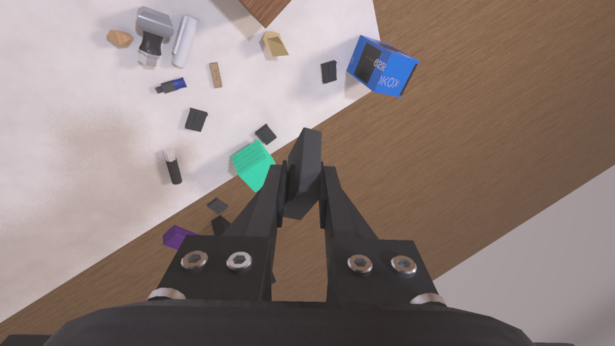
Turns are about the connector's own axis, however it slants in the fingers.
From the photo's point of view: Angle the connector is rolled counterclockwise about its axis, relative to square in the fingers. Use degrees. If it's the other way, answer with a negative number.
-18
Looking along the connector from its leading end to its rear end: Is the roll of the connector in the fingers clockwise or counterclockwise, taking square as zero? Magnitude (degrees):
counterclockwise, 18°
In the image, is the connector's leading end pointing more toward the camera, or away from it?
away
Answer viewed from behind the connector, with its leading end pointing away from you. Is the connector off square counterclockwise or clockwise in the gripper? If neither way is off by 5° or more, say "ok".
clockwise
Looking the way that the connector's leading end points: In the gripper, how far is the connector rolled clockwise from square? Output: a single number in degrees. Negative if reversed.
+18
